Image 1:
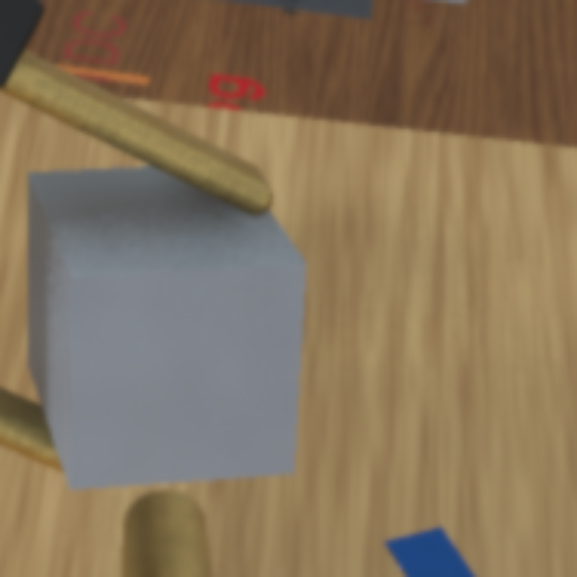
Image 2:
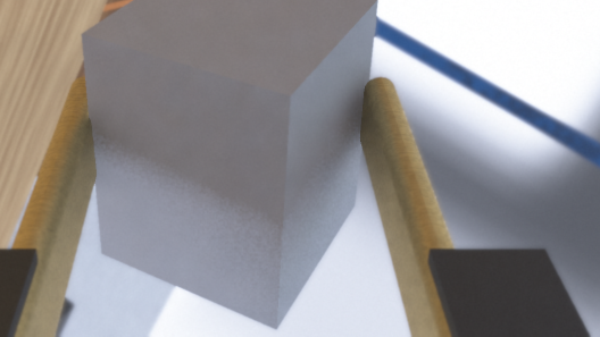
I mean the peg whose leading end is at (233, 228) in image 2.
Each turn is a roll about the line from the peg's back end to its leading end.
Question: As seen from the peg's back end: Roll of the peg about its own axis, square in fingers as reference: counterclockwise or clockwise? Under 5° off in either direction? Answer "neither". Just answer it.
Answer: clockwise
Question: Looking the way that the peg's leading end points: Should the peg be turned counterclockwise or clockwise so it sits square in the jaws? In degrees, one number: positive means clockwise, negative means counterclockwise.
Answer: -29
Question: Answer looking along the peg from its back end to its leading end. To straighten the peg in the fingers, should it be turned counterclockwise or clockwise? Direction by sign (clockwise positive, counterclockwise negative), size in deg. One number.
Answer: -29
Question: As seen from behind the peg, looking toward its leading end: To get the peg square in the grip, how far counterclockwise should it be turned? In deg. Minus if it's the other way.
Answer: +29
